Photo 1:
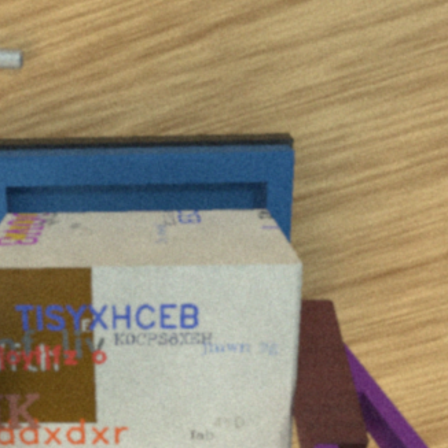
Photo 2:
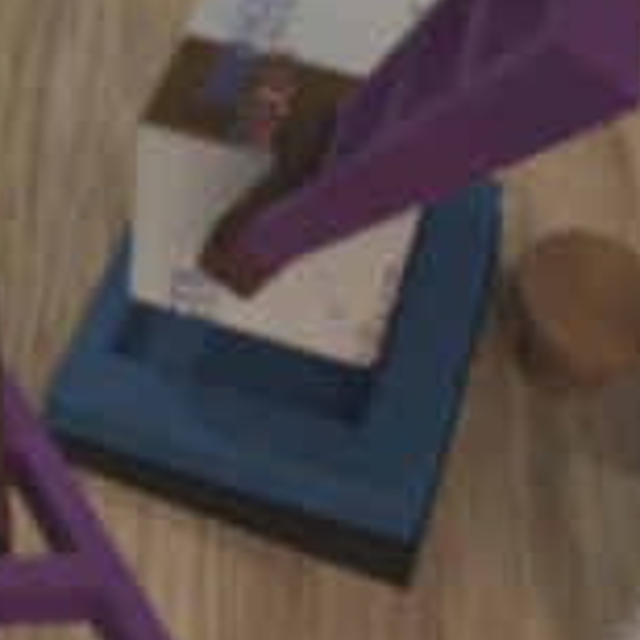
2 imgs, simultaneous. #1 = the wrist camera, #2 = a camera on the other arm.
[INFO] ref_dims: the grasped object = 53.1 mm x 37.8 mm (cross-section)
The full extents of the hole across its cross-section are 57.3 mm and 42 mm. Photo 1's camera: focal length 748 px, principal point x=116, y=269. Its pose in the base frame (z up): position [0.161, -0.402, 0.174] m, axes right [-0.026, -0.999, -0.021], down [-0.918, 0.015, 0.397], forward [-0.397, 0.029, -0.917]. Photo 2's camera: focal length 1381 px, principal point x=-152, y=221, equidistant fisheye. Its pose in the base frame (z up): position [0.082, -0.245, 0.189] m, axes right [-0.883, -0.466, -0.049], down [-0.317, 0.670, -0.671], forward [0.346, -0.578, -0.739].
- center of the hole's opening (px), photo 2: x=282, y=261
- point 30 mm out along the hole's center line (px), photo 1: x=137, y=326
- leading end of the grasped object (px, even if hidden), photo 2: x=296, y=214
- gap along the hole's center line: 11 mm

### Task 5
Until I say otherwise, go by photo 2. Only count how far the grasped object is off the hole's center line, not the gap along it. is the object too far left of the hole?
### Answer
no
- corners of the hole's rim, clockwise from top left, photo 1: x=5, y=186, x=267, y=181, x=260, y=357, x=17, y=360

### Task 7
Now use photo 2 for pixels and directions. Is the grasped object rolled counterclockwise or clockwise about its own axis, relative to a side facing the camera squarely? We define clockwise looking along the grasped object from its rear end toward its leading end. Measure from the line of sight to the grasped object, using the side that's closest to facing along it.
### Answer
clockwise

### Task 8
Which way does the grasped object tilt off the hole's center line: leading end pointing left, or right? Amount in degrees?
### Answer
0°
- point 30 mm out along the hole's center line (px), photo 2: x=302, y=126

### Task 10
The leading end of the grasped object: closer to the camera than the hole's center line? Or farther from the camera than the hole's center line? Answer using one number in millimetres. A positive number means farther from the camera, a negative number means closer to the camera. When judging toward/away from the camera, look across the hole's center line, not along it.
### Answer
0
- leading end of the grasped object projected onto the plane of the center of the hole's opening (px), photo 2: x=288, y=262
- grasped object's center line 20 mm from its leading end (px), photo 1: x=137, y=334
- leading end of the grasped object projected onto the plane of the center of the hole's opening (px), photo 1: x=137, y=278
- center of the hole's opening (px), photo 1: x=137, y=274
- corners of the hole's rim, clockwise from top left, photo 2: x=214, y=122, x=435, y=180, x=362, y=430, x=104, y=351
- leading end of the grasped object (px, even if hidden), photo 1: x=137, y=296
